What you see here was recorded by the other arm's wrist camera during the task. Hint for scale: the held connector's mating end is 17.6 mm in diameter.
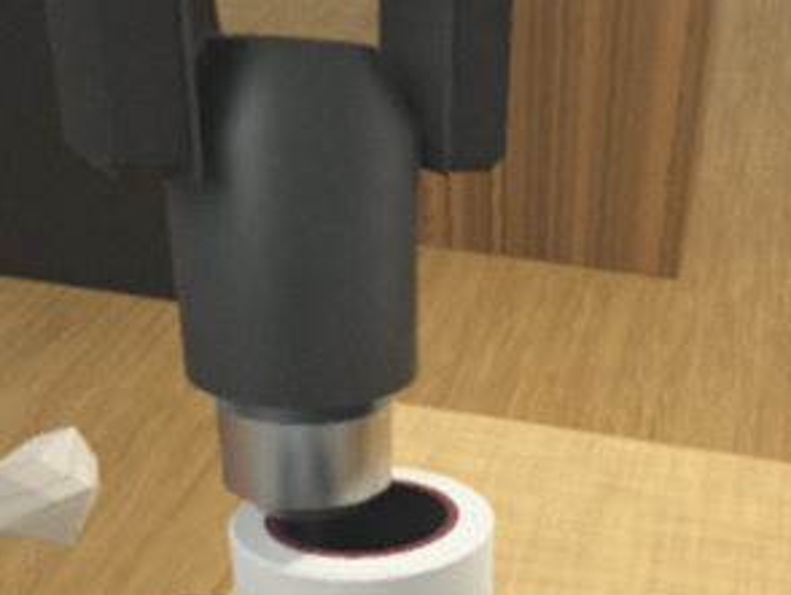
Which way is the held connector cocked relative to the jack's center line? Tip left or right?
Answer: left

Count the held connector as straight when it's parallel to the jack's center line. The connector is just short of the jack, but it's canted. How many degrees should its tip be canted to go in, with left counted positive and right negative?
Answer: -2°

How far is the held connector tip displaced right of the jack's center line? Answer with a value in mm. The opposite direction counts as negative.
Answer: -5.5

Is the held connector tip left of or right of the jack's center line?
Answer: left

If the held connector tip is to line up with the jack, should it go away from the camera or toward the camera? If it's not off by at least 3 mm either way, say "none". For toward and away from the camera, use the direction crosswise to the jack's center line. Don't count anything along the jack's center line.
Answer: none

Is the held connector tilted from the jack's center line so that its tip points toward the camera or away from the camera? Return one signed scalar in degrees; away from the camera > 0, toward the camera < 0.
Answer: 1
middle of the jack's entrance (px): (363, 514)
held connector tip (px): (309, 495)
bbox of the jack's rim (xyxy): [275, 481, 448, 553]
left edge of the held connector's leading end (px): (249, 496)
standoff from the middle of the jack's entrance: 2.0 mm
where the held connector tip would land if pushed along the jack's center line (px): (310, 512)
